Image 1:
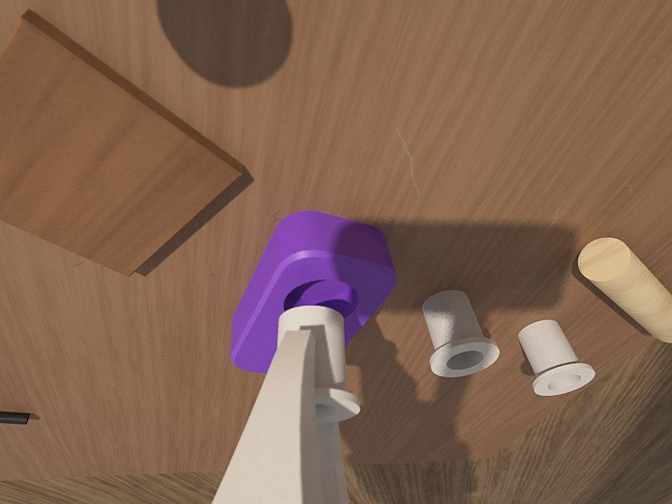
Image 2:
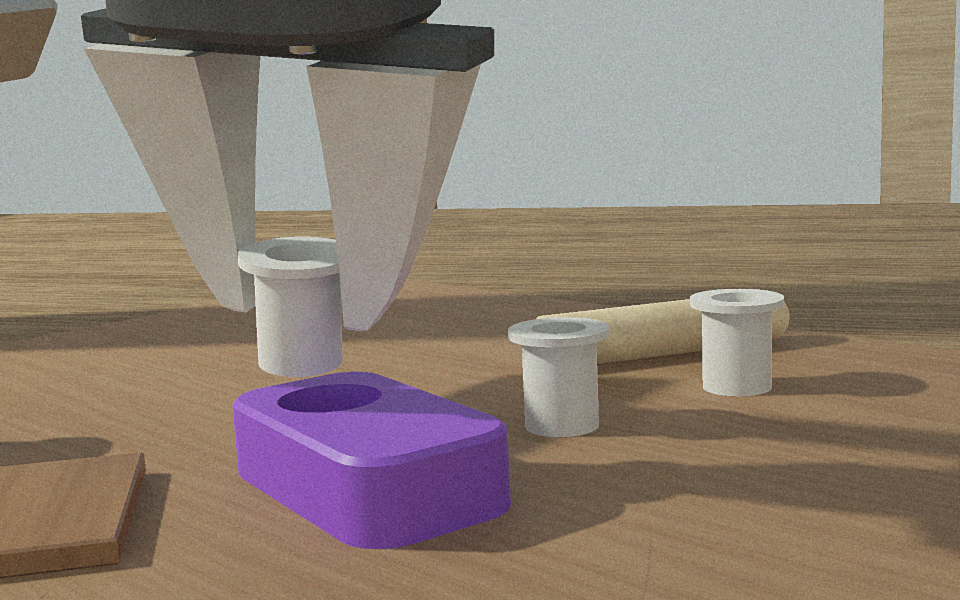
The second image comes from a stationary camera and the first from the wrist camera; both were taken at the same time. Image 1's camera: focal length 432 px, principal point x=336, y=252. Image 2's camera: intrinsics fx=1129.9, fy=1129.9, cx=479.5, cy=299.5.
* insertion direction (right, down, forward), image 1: [-0.12, -0.73, 0.68]
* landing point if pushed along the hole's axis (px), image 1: x=308, y=296
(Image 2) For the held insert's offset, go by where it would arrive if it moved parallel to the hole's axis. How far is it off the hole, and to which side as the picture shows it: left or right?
6 mm to the left
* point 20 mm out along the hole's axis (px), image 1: x=328, y=361
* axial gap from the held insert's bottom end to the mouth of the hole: 9 mm
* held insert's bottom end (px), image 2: x=300, y=360
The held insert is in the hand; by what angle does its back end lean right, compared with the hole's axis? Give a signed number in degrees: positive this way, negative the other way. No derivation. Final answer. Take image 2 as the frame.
2
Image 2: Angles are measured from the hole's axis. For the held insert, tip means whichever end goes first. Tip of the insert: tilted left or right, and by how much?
Left by 2°
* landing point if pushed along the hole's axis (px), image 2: x=303, y=400
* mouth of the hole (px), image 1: x=321, y=303
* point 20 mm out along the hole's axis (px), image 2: x=323, y=310
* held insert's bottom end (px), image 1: x=311, y=321
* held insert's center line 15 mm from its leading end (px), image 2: x=298, y=297
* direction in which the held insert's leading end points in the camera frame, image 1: [-0.03, -0.81, 0.58]
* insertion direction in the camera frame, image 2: [0.05, 0.98, 0.19]
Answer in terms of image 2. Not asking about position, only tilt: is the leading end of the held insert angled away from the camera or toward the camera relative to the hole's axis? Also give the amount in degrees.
away, 9 degrees
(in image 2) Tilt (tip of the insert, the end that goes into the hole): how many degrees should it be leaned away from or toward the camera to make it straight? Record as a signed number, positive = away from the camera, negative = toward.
-9°
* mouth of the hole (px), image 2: x=329, y=397
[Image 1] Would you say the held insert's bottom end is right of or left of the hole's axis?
left
